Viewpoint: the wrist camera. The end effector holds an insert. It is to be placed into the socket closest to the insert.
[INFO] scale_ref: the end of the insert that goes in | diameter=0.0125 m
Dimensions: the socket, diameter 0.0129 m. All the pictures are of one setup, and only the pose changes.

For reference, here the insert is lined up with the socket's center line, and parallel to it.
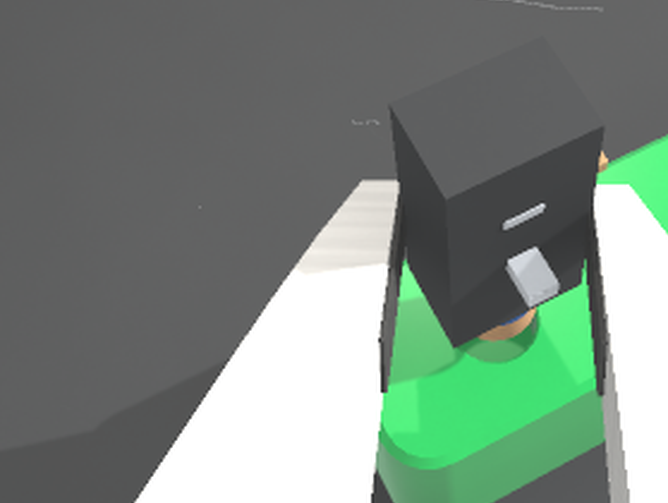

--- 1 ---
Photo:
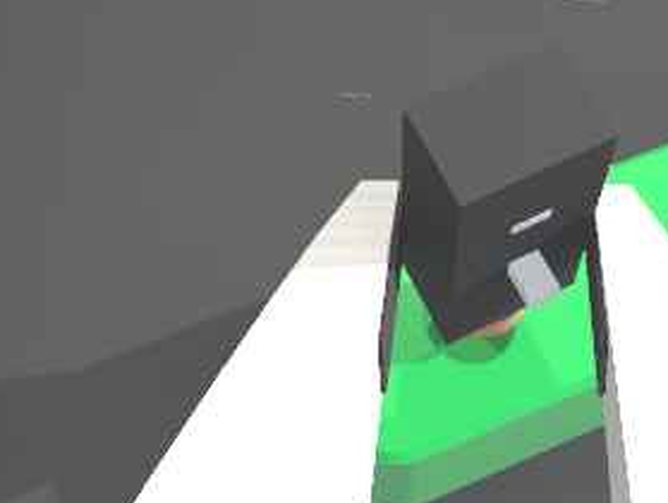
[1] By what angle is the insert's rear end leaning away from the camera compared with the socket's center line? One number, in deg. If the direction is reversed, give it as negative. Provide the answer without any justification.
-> +1

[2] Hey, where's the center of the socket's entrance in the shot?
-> [470, 320]

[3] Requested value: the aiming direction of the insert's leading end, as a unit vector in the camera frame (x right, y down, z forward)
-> [-0.07, 0.52, 0.85]
